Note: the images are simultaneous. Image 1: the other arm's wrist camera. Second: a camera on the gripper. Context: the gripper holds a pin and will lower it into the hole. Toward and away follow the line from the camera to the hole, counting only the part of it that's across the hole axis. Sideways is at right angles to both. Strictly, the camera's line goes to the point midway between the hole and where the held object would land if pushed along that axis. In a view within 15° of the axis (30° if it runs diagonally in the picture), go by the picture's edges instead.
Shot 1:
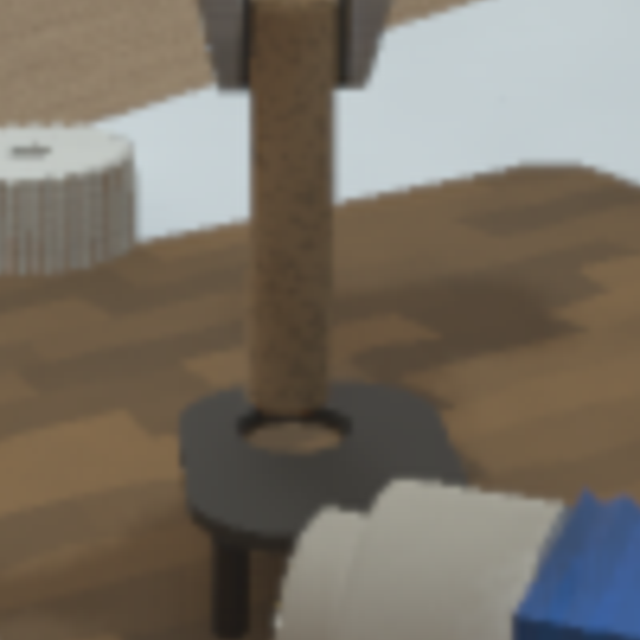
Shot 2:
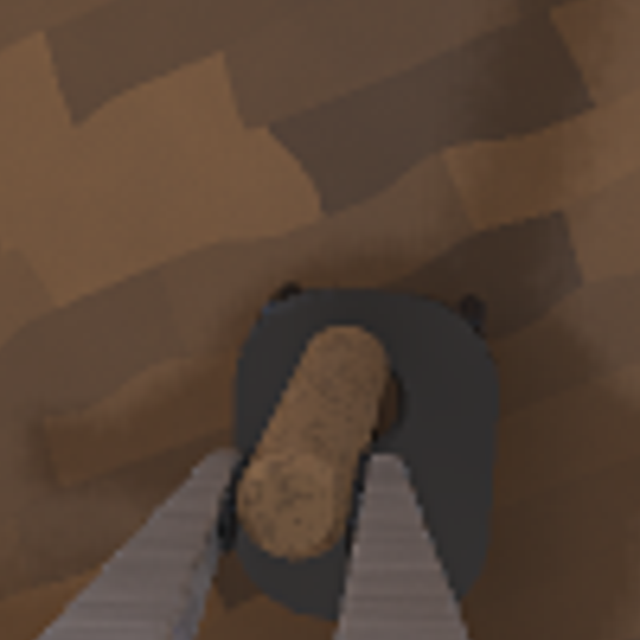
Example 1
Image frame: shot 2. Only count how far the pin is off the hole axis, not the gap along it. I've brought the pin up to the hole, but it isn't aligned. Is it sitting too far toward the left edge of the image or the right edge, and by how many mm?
The left edge, 2.5 mm

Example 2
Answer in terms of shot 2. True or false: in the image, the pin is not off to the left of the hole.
False

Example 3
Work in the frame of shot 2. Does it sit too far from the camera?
No.

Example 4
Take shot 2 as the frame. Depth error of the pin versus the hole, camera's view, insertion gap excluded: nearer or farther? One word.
nearer

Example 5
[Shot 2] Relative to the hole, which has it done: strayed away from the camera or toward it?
toward
